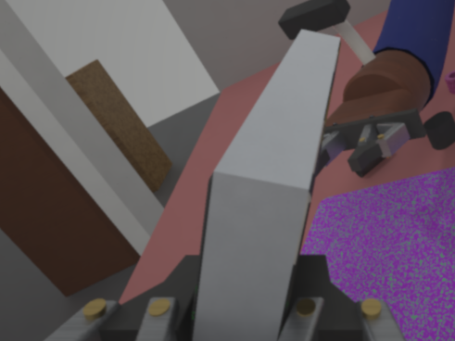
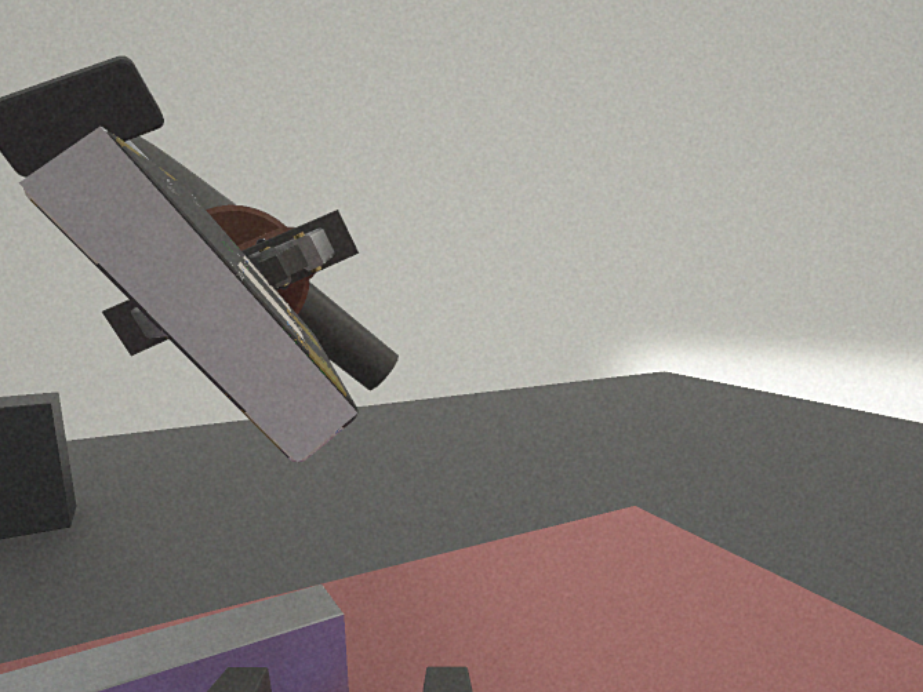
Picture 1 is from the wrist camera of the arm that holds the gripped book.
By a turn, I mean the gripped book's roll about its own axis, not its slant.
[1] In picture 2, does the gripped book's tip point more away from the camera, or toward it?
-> Toward
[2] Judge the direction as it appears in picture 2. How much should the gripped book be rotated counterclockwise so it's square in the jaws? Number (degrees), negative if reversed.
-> -13
